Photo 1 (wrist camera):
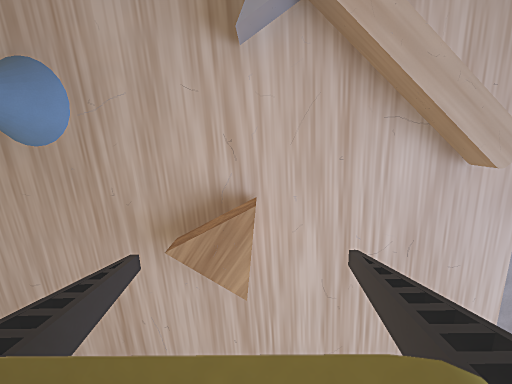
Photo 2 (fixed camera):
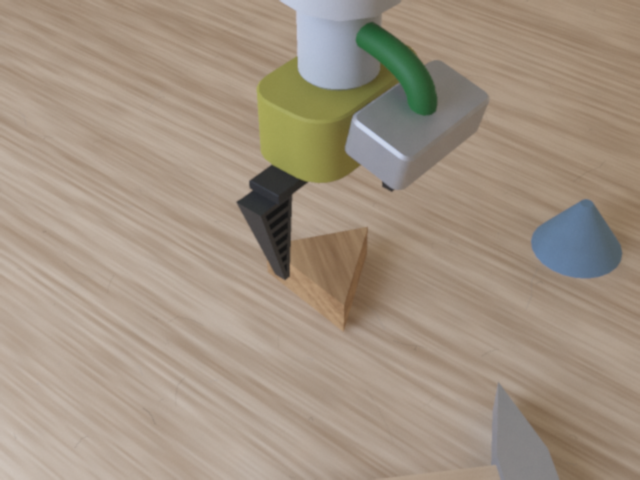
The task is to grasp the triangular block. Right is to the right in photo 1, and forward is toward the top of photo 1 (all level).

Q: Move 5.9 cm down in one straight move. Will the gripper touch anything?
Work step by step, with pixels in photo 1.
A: Path of the gripper's tip: [242, 259] to [249, 217]
Height above the table: 8.1 cm to 2.2 cm
Nothing is in the way.
Answer: No

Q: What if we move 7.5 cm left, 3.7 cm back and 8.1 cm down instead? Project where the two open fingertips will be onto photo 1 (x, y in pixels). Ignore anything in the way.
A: [106, 250] and [218, 248]
